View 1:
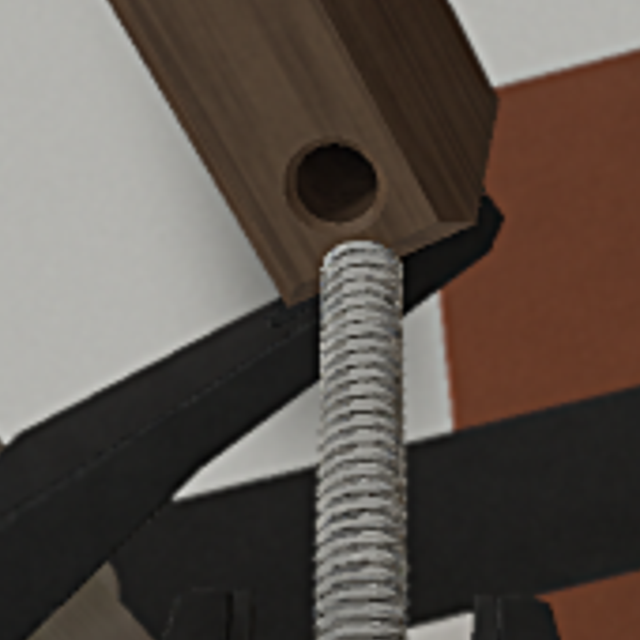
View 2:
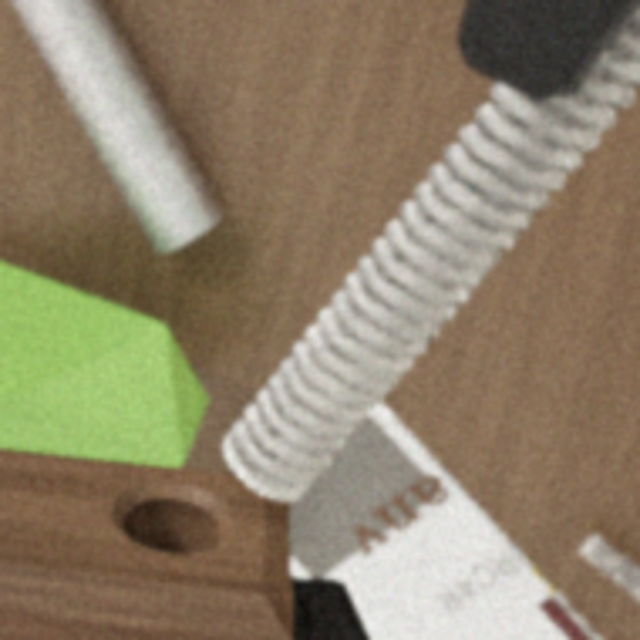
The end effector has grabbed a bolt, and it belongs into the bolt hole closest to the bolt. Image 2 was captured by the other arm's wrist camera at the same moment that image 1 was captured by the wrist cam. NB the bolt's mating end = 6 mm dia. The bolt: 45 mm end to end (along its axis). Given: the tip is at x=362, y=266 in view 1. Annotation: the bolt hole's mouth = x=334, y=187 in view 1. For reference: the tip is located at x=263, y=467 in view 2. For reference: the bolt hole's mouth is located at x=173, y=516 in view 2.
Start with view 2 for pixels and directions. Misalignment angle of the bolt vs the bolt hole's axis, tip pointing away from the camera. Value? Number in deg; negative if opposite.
4
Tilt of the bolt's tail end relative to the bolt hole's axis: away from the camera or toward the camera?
toward
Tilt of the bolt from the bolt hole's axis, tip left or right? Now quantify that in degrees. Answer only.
24 degrees left
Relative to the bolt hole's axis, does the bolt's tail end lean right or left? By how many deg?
24 degrees right
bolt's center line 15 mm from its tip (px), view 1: x=361, y=429
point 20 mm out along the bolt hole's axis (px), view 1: x=290, y=299
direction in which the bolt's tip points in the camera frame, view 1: [0.00, -0.80, 0.60]
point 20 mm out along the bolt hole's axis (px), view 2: x=210, y=225
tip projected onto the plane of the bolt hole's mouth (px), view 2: x=253, y=524
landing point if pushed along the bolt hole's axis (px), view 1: x=369, y=243
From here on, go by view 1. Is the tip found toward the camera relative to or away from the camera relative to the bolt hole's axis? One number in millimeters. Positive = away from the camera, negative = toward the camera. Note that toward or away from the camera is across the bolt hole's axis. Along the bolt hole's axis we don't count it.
3
